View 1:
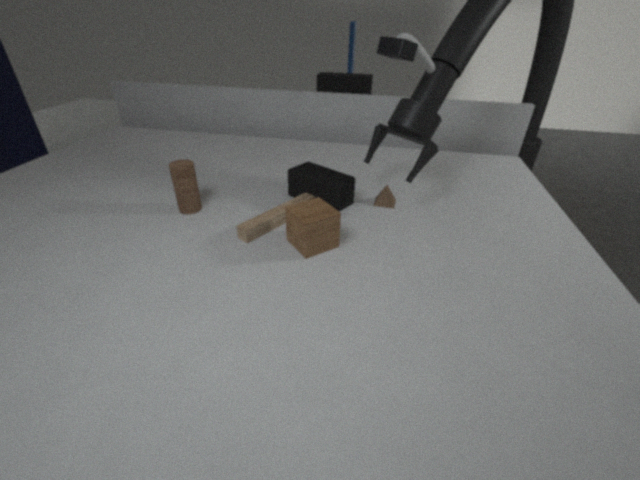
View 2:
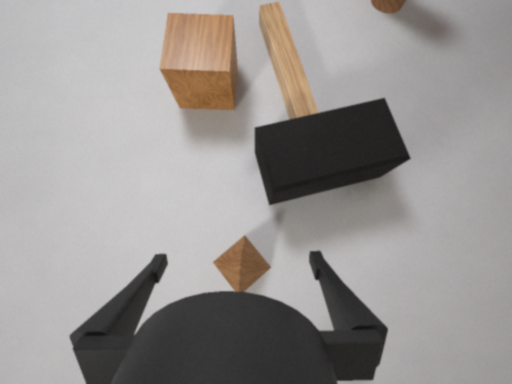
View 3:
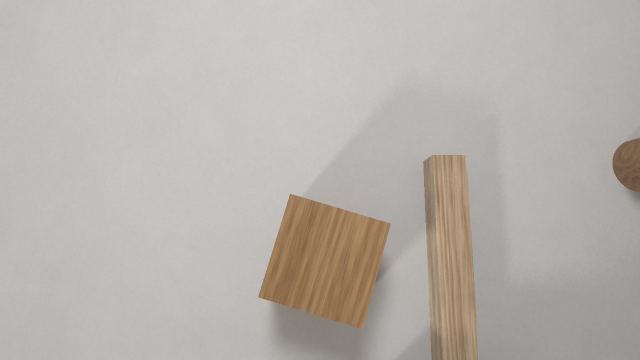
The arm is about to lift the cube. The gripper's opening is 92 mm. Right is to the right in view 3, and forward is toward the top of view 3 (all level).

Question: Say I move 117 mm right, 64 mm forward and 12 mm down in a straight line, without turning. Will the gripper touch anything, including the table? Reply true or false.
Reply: true
